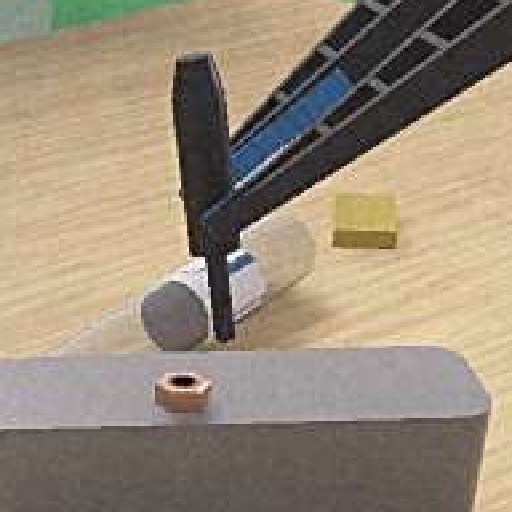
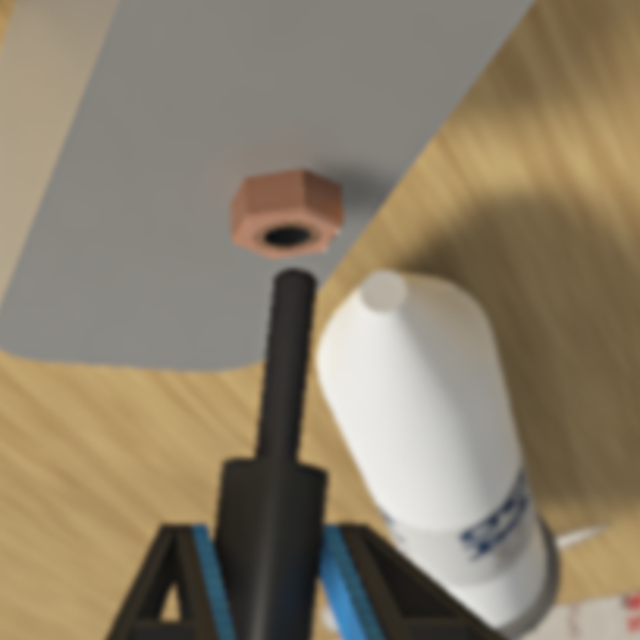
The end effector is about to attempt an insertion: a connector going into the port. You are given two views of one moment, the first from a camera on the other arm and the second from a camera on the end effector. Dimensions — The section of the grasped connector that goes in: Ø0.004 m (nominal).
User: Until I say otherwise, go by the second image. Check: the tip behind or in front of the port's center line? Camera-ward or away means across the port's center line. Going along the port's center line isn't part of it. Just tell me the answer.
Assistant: In front
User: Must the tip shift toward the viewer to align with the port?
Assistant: No
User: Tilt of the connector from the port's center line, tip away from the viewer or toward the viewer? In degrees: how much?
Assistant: Toward, 7°
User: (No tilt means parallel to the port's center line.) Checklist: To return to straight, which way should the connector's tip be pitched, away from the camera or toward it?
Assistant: The tip should be pitched 7° away from the camera.
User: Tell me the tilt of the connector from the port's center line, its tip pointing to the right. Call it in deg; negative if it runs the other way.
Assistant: +8
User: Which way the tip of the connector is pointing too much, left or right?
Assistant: It points too much to the right.
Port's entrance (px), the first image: (182, 381)
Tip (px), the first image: (225, 340)
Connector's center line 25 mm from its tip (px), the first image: (211, 213)
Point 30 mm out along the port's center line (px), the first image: (192, 234)
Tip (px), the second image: (296, 273)
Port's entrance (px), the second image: (287, 236)
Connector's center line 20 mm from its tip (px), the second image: (272, 491)
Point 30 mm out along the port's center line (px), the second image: (299, 539)
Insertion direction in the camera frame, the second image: [0.00, -0.96, 0.29]
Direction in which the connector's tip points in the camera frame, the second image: [0.12, -0.98, 0.15]
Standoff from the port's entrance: 7.7 mm
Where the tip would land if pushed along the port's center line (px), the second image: (293, 195)
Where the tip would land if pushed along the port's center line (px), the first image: (222, 376)
